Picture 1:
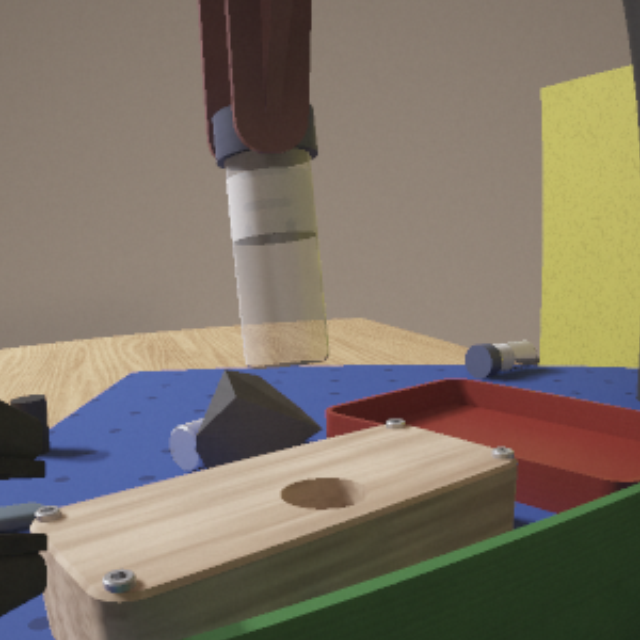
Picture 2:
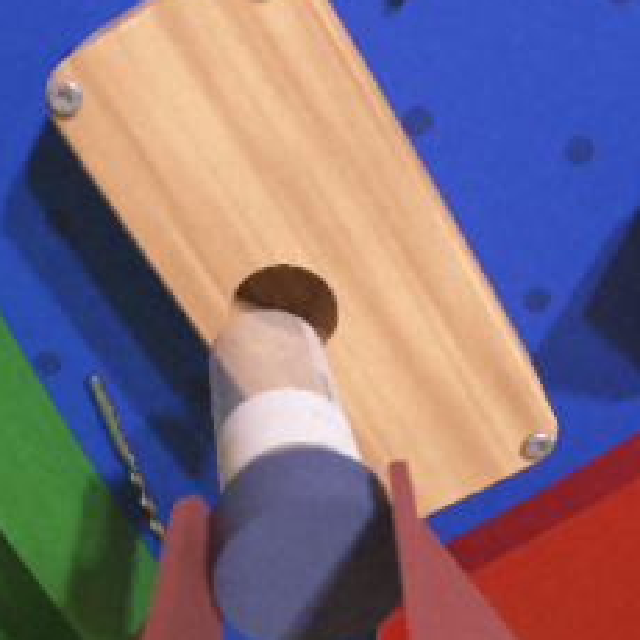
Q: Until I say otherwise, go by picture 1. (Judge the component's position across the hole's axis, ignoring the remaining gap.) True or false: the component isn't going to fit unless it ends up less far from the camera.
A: False
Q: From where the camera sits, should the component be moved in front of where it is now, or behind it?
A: behind
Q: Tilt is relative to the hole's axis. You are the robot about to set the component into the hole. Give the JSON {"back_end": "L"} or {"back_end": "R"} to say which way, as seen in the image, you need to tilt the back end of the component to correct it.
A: {"back_end": "R"}
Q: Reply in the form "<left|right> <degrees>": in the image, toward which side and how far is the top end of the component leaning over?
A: left 4
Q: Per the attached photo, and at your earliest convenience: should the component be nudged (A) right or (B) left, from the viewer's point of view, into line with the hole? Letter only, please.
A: A
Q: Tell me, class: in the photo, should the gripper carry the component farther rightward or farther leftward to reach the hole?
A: It should carry it farther rightward.
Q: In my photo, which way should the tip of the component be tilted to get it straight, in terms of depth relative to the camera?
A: Away from the camera
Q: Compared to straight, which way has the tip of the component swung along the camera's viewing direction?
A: Toward the camera
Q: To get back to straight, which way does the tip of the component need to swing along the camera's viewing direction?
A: Away from the camera
